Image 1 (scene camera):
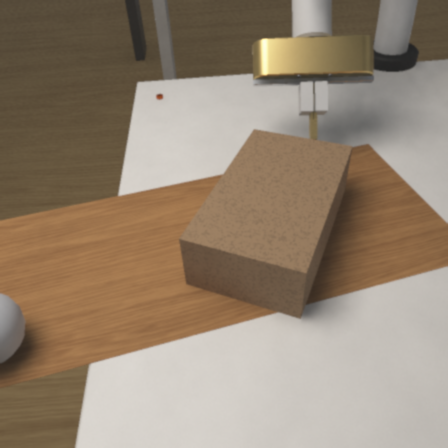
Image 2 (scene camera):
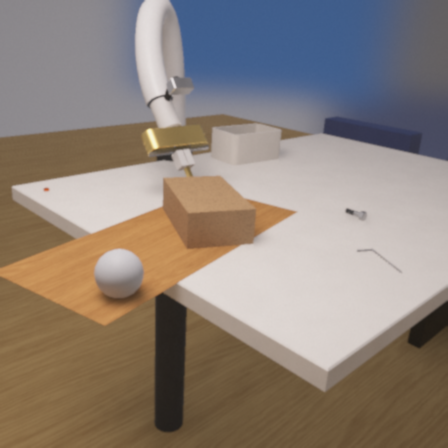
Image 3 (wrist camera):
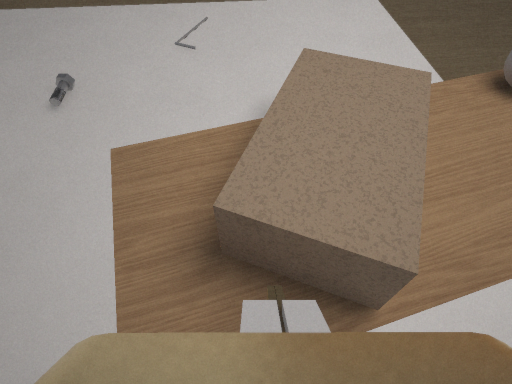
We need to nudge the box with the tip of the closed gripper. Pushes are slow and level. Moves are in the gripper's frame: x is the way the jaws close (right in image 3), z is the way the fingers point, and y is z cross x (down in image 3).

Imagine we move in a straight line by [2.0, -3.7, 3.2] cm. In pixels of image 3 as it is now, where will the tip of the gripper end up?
[303, 214]

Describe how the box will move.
It slides along with almost no turn.

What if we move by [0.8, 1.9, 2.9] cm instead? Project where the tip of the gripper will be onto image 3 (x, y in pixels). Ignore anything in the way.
[283, 306]

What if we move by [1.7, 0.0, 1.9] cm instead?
[301, 281]

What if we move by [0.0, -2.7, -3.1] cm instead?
[279, 258]
